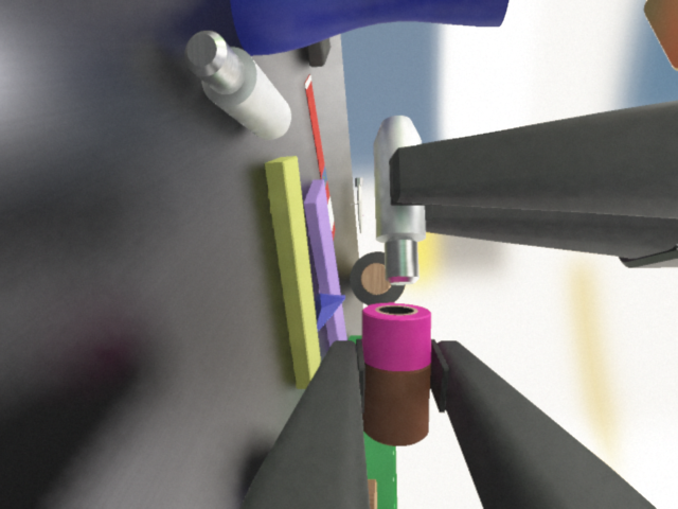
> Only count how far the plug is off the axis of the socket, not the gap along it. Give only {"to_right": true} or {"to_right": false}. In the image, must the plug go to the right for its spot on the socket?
{"to_right": false}

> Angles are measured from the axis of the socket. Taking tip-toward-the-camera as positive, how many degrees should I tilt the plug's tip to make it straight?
-16 degrees

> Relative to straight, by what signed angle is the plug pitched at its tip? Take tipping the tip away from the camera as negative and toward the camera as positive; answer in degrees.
+16°

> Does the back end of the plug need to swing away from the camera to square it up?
No

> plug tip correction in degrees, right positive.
-3

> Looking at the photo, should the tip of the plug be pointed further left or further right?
It should be pointed further left.

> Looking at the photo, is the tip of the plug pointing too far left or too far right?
It's pointing too far right.
